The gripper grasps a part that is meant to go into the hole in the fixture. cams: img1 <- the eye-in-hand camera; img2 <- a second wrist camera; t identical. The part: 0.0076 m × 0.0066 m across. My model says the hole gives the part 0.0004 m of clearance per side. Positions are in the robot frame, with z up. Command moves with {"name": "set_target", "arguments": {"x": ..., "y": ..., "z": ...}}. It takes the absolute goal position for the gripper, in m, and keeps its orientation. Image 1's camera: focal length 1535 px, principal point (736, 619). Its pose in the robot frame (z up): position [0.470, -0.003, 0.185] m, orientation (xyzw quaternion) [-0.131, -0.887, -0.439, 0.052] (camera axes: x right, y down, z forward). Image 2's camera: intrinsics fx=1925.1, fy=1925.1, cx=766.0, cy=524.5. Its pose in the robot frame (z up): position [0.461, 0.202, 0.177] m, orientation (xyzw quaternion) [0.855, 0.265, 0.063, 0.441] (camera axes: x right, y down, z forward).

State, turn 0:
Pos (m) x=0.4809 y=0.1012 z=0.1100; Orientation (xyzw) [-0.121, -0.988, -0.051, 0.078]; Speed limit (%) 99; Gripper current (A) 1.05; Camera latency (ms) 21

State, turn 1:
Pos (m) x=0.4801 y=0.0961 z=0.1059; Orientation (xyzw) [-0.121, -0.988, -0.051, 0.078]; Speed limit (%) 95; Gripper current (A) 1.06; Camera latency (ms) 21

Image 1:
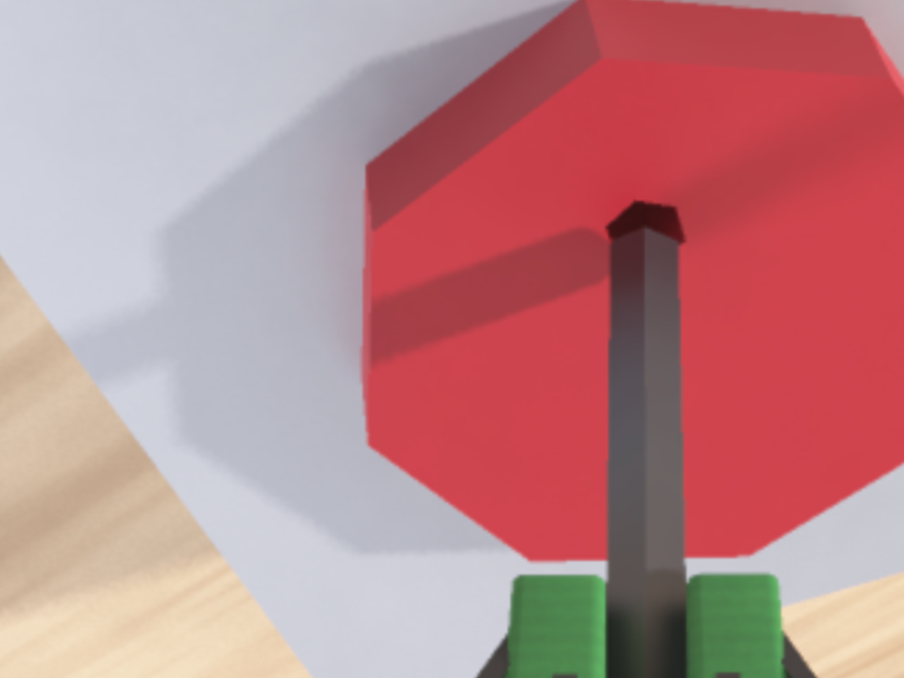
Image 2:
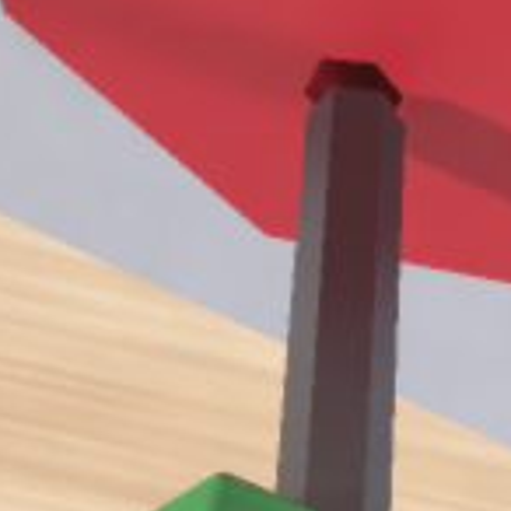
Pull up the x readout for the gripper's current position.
0.4801 m
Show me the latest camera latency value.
21 ms
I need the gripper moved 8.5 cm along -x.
{"name": "set_target", "arguments": {"x": 0.3951, "y": 0.0961, "z": 0.1059}}
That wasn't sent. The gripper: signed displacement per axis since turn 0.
x=-0.0008 y=-0.0051 z=-0.0041
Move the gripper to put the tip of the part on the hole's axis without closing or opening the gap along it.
{"name": "set_target", "arguments": {"x": 0.4796, "y": 0.0958, "z": 0.1059}}
